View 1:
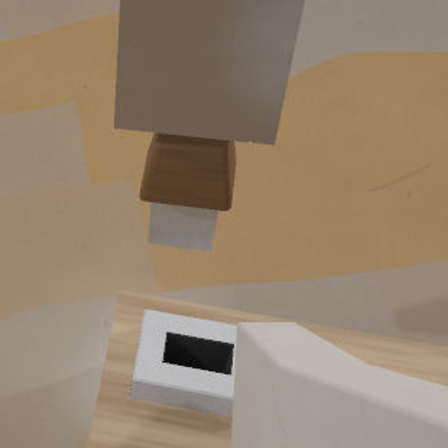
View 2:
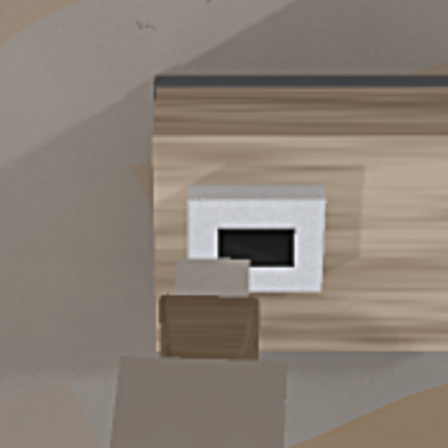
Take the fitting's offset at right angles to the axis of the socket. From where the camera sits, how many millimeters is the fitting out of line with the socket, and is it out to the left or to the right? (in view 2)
6.9 mm, to the left
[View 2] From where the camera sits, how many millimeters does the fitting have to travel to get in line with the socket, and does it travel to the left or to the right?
6.9 mm, to the right
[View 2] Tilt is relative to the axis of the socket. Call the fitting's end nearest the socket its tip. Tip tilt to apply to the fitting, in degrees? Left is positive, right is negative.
+3°
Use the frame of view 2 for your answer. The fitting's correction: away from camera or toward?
Away from the camera.
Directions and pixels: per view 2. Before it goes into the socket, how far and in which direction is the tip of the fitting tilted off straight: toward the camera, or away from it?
6° toward the camera
